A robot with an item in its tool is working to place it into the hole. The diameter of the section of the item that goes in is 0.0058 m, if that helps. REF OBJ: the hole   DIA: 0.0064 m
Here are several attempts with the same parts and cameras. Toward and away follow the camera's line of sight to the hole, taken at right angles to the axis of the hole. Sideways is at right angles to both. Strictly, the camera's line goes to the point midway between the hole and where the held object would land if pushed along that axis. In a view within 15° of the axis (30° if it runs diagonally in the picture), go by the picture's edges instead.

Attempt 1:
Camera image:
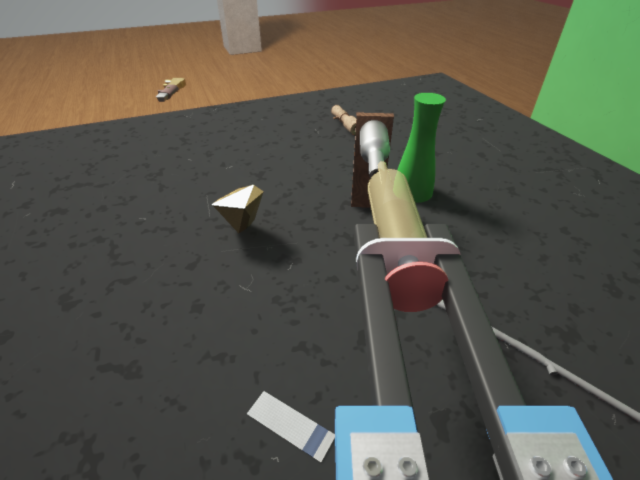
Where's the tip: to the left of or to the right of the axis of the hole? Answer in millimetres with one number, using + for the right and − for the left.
3.1

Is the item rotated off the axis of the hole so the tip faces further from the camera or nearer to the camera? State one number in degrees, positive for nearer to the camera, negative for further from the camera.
-2

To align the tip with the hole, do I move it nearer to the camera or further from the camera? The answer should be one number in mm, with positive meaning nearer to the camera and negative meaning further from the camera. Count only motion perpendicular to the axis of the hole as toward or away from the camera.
-9.4
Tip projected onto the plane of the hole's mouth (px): (381, 160)

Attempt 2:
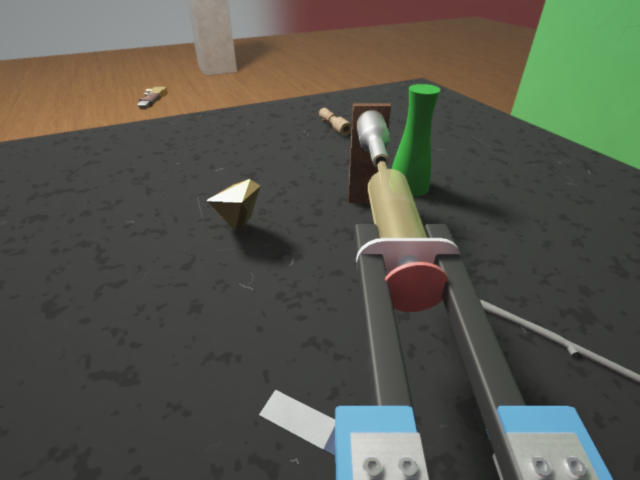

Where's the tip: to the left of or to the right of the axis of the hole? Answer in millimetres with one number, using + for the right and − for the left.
0.0

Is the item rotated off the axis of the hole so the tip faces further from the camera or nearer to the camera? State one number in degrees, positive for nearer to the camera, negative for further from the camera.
0

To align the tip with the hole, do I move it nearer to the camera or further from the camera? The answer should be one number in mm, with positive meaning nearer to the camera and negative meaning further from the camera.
0.0
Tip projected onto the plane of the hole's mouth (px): (380, 161)

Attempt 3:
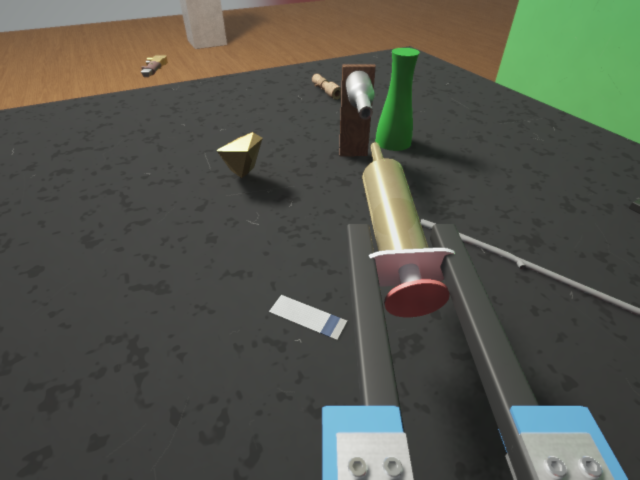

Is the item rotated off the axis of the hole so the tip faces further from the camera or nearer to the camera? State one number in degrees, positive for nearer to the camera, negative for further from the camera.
8

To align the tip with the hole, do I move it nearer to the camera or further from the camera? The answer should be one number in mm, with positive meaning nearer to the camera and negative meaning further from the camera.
-8.1
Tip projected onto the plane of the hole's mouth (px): (363, 101)

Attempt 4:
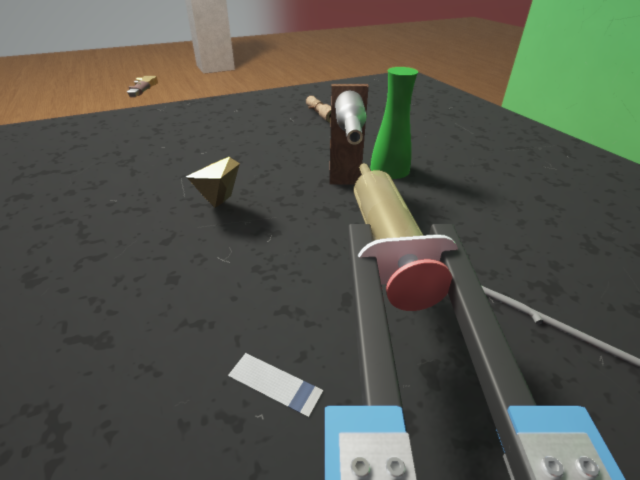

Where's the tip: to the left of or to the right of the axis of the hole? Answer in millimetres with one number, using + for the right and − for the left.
1.9

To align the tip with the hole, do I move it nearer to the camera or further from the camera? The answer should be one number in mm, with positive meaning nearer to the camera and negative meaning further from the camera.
10.8
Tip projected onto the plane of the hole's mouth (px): (360, 152)

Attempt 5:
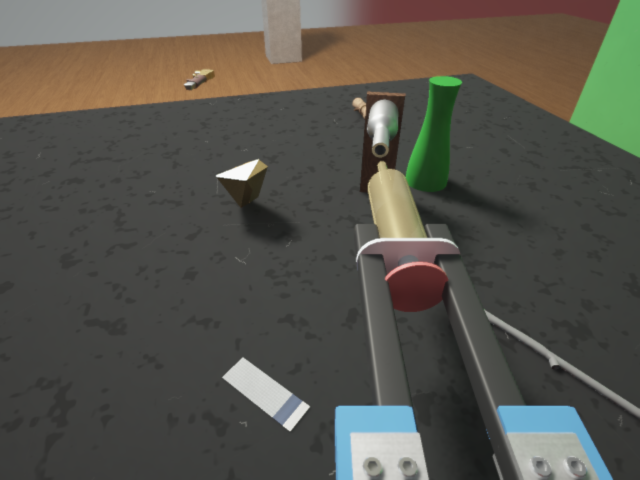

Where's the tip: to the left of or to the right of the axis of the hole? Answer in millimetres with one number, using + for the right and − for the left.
1.7

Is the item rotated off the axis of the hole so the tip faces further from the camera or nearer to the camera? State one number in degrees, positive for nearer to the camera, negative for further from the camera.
-1

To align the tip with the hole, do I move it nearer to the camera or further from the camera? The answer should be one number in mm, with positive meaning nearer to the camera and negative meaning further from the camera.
5.4
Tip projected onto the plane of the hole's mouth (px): (382, 158)

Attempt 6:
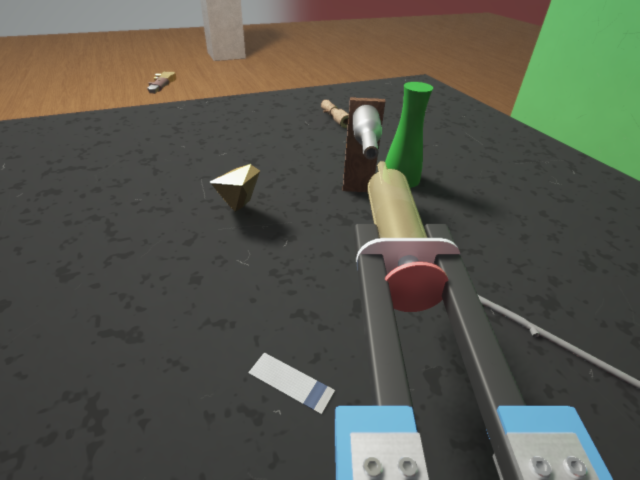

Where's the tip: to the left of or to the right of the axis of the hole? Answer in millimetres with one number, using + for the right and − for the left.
4.9

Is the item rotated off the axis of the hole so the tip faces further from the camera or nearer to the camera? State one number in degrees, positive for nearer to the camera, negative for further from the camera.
-1

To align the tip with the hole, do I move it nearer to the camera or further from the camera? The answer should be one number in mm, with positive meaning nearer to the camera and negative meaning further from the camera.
-4.1
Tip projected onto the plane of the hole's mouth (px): (378, 145)

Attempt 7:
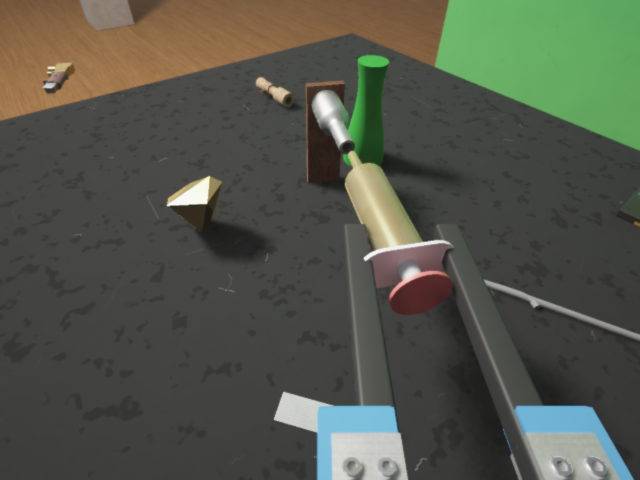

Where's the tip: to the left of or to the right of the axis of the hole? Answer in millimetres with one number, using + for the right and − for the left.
0.6

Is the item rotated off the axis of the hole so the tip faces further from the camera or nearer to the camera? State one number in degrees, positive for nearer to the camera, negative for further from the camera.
0

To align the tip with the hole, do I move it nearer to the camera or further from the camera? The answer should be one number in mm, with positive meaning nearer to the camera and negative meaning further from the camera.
-1.4
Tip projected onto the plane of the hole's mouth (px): (347, 145)

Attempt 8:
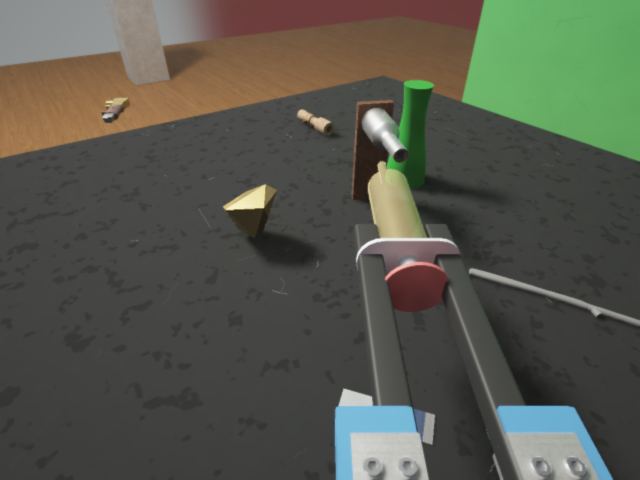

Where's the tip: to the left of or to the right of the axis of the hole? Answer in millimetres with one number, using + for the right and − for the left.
-11.9

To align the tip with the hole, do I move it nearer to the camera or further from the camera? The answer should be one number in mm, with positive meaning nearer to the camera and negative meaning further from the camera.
-9.8
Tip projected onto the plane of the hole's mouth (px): (376, 156)
